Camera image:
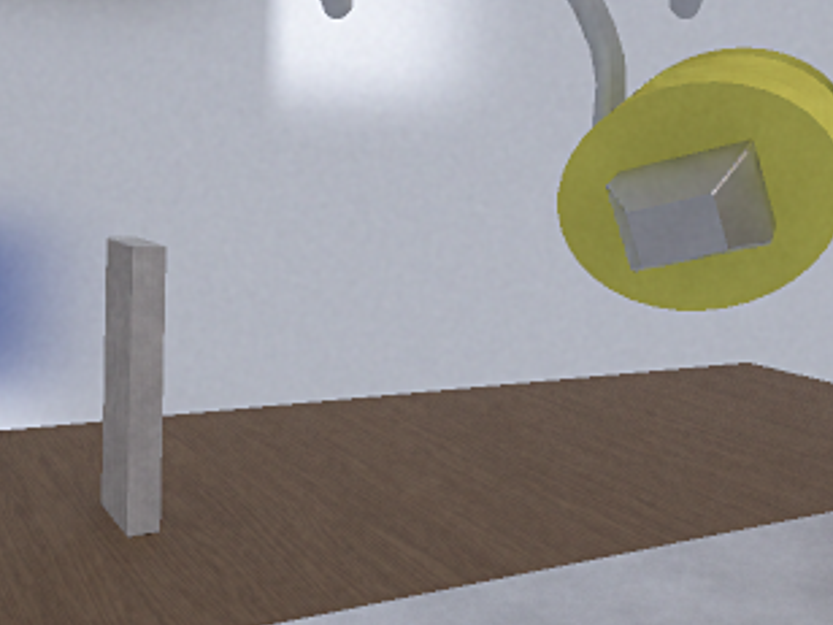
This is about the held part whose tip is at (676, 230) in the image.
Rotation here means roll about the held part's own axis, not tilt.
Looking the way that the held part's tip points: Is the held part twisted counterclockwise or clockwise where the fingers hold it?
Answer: Clockwise
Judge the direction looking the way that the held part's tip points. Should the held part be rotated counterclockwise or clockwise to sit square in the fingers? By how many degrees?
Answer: 16.0° counterclockwise
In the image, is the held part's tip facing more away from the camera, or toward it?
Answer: Toward
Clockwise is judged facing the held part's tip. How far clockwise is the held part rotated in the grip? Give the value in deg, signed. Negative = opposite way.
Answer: -16.0
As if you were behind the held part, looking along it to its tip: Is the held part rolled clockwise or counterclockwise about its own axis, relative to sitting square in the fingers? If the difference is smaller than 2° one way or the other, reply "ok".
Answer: Clockwise
